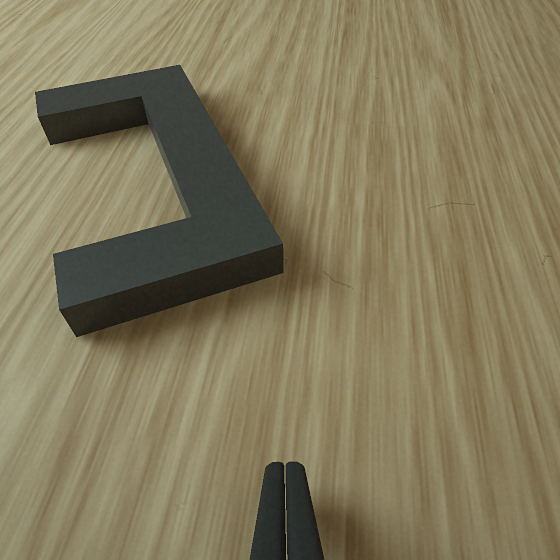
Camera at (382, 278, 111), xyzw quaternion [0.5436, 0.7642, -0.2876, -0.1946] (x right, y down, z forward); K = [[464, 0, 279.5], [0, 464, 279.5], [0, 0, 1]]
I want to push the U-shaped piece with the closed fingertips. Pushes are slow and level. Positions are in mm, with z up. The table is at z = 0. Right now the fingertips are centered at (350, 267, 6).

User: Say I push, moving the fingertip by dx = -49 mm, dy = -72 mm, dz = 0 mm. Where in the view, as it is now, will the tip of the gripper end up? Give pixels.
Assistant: (123, 247)

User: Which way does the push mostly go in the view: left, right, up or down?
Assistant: up

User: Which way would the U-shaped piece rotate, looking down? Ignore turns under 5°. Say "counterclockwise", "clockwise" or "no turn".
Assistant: clockwise

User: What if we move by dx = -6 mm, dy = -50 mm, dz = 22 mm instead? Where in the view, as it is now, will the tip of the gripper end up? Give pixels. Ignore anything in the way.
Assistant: (74, 335)

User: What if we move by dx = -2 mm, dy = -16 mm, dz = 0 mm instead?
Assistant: (220, 440)
